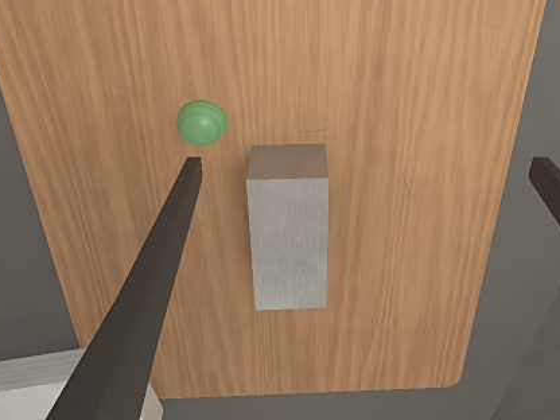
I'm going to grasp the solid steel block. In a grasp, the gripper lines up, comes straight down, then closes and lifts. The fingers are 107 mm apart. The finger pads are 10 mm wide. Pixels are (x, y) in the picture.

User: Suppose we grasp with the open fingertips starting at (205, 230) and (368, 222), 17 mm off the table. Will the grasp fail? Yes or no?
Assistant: No
